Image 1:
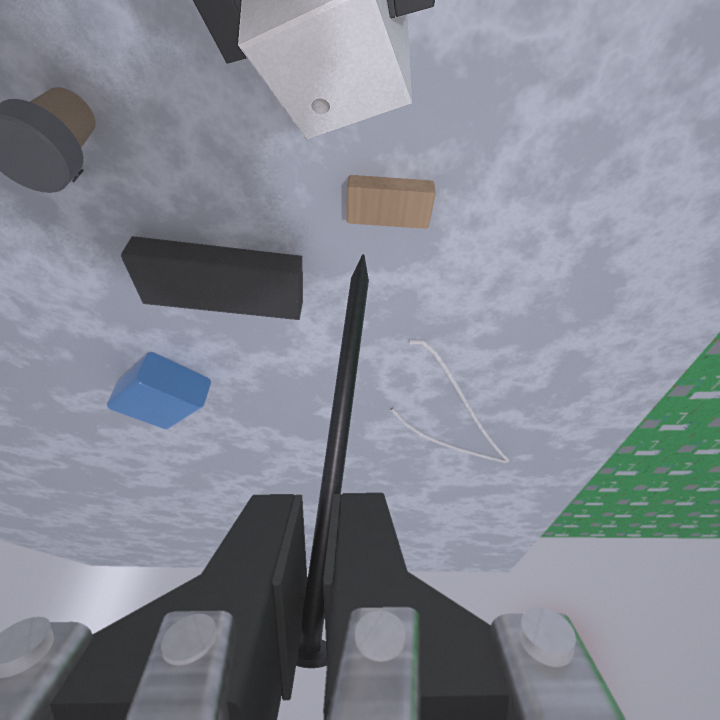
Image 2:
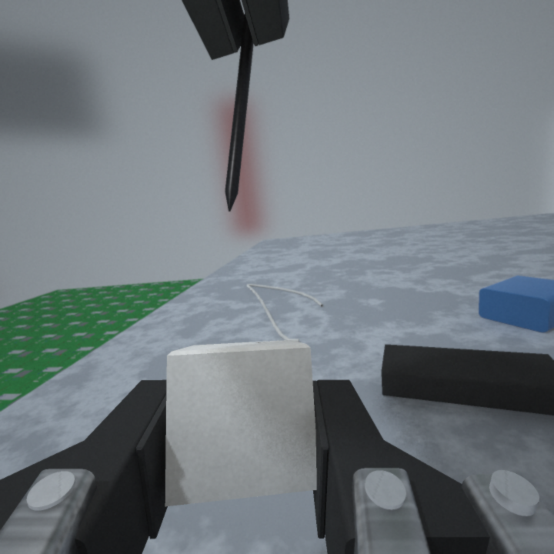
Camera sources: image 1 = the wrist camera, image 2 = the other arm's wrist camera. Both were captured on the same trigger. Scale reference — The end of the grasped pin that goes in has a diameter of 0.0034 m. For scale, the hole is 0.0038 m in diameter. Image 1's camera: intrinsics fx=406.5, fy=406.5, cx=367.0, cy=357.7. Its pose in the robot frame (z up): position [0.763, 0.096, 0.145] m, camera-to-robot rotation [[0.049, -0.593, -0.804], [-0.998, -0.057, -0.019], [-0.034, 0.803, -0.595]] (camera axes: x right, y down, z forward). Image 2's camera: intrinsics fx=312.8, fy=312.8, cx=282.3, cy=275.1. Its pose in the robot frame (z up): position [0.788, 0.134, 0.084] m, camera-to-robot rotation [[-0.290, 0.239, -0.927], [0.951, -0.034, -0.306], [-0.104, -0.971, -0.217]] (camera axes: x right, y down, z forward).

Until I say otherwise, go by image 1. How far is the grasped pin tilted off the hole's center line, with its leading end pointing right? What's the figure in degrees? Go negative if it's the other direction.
8
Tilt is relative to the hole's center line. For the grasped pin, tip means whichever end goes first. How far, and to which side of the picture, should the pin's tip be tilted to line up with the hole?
8° to the left
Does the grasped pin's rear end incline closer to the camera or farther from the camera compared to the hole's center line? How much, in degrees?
Farther, 1°
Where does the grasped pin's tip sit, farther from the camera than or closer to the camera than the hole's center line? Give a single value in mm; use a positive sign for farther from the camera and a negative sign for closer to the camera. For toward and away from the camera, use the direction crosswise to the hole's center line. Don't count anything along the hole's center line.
0.5
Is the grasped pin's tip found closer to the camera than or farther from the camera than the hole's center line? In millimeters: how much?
Farther, 0.5 mm
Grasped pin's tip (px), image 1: x=363, y=254
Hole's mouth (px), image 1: x=320, y=106
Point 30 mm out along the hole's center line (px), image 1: x=318, y=236
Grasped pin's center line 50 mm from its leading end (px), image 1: x=324, y=539
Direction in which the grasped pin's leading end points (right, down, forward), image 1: [0.12, -0.96, 0.25]
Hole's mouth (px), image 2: x=263, y=342
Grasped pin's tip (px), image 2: x=229, y=211
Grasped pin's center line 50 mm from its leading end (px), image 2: x=248, y=38
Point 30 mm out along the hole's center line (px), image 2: x=259, y=217
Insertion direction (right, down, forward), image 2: [0.05, 0.99, -0.17]
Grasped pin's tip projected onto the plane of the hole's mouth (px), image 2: x=232, y=343
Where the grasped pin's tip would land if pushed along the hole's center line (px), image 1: x=361, y=110
